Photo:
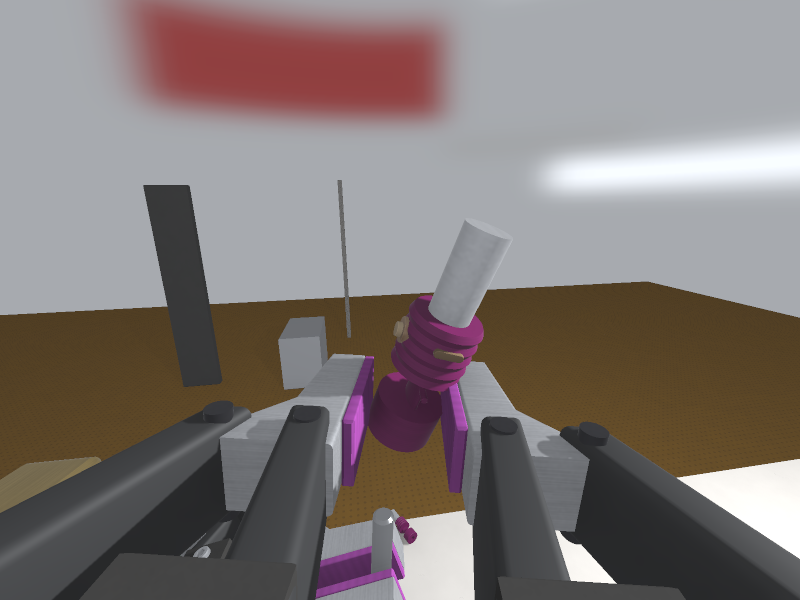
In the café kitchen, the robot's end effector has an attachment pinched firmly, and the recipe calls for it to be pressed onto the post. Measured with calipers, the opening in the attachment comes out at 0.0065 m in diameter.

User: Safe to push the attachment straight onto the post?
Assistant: Not yet. Tilt the attachment's rear end 16.4 degrees to the left and 12.8 degrees away from the viewer, pivoting on its leading end. Shift the attachment 3.0 mm to the left and 1.4 mm away from the viewer. Then push it straight on.
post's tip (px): (383, 514)
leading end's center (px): (398, 424)
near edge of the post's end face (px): (383, 520)
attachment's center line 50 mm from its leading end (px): (477, 254)
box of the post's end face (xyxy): [375, 507, 391, 520]
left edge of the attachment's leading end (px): (366, 416)
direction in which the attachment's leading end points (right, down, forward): [-0.33, 0.84, 0.42]
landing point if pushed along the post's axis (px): (393, 518)
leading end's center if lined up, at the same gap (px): (387, 420)
